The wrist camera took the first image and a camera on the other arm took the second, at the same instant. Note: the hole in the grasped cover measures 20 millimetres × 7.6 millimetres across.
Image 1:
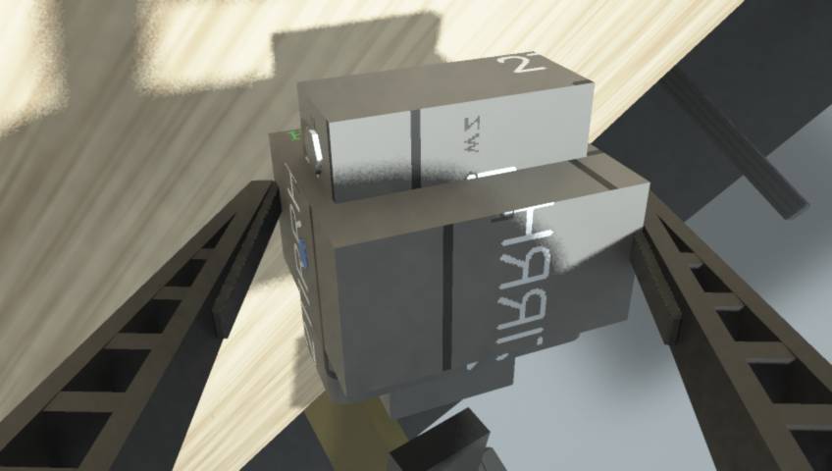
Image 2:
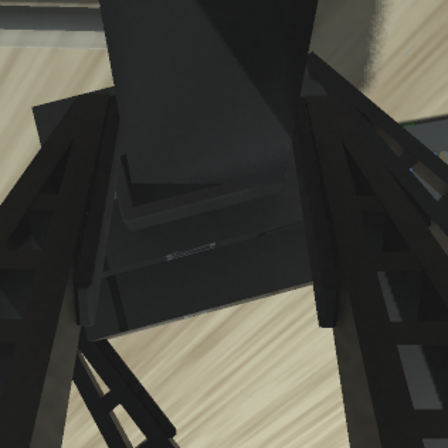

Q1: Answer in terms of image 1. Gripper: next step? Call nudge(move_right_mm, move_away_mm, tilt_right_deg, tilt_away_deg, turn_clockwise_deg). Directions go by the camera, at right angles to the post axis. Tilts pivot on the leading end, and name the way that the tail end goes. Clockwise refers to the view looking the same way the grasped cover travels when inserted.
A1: nudge(2.3, -4.1, 9, -9, -15)
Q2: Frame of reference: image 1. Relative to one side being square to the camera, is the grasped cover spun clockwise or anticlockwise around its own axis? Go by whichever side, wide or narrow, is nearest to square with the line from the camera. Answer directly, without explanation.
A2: Anticlockwise
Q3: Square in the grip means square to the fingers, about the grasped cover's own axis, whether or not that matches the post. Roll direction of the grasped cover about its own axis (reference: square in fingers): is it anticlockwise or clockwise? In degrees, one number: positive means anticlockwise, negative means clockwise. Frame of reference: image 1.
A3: +24
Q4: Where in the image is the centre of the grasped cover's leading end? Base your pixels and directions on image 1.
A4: (442, 382)
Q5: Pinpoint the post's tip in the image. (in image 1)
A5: (440, 441)
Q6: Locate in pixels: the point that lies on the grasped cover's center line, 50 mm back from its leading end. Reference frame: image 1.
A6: (444, 122)
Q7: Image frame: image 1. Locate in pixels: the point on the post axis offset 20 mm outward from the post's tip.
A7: (457, 375)
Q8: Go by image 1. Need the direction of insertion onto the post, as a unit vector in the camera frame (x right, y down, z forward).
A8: [-0.12, 0.75, 0.65]
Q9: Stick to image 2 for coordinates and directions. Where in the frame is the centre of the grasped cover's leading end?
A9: (195, 163)
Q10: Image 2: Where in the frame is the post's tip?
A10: (207, 159)
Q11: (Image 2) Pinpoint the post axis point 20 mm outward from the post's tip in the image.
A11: (207, 212)
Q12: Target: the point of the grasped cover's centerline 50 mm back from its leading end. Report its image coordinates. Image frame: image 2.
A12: (197, 208)
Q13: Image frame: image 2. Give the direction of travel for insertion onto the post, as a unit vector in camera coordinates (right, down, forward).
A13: [0.00, -0.39, -0.92]
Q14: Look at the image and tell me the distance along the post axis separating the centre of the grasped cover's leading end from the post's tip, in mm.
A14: 12 mm
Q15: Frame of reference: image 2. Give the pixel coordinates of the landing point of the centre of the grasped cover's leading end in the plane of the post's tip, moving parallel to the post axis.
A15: (194, 127)
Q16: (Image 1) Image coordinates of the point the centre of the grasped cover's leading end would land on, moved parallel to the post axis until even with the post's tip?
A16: (433, 420)
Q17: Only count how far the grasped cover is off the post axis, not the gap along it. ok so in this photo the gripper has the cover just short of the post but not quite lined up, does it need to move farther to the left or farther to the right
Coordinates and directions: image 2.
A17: farther to the right
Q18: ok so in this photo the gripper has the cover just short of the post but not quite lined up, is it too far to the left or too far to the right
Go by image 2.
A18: too far to the left
